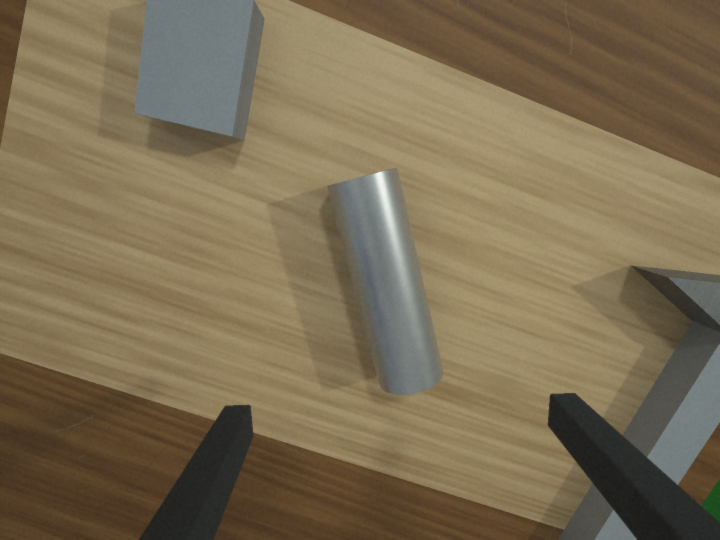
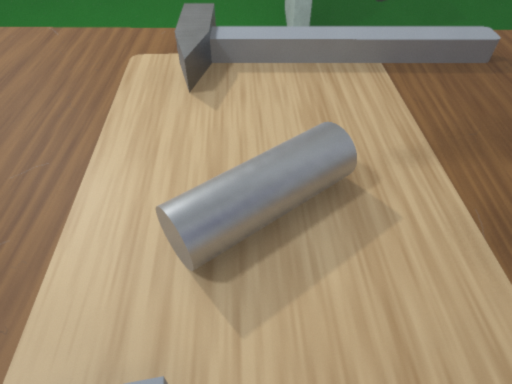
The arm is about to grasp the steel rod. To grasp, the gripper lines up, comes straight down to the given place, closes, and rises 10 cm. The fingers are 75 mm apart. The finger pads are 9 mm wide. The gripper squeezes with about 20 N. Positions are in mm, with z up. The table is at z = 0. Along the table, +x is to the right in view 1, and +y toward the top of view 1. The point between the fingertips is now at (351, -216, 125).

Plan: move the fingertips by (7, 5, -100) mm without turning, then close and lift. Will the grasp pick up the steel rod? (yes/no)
no
